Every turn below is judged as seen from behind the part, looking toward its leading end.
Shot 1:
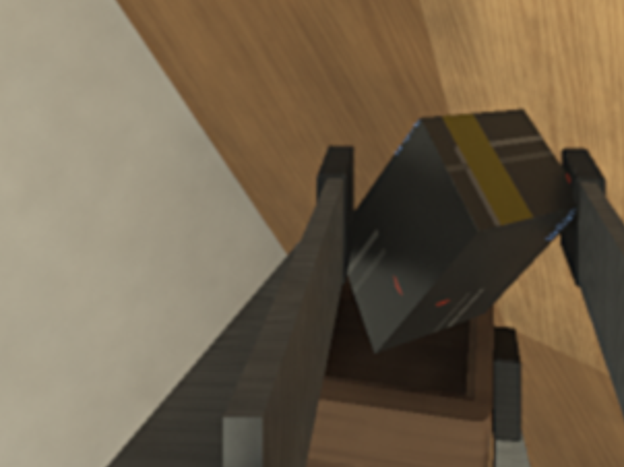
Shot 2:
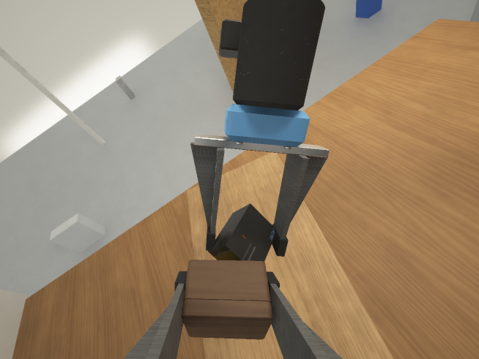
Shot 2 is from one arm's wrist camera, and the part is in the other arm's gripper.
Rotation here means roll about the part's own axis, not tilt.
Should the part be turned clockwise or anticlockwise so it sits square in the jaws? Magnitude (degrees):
Clockwise, 30°

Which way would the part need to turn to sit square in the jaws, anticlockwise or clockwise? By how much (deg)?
Clockwise, 30°
